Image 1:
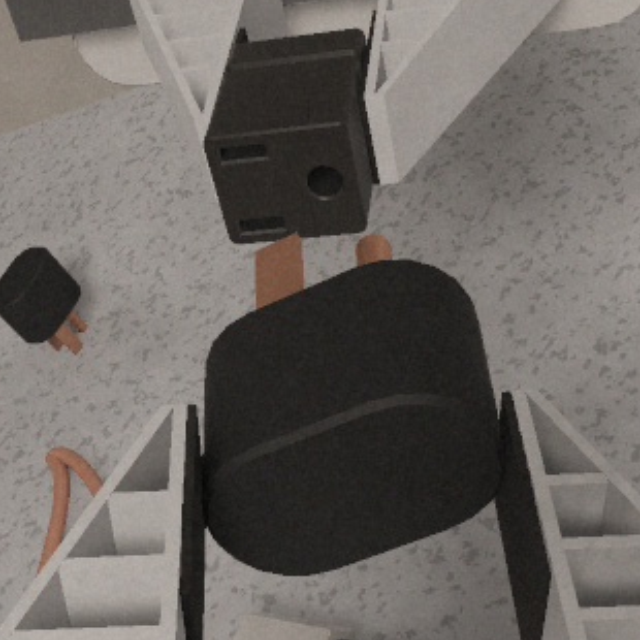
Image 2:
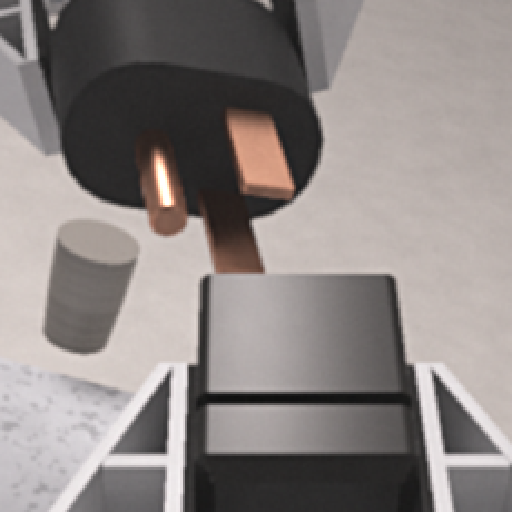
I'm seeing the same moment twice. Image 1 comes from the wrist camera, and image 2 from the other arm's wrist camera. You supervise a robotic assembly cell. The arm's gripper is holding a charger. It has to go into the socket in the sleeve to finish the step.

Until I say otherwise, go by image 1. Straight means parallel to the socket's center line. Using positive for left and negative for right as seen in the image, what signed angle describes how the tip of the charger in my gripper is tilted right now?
8.5°
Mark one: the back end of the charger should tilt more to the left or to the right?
left
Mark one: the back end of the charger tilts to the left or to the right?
right
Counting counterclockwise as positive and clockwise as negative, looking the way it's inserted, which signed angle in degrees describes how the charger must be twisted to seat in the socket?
-15.4°
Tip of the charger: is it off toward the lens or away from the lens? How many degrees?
Away from the lens, 2.7°
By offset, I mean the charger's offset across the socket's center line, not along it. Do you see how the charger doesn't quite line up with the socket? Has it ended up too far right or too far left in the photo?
It's ended up too far right.
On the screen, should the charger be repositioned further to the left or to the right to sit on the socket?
It should be repositioned further to the left.
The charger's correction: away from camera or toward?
Away from the camera.
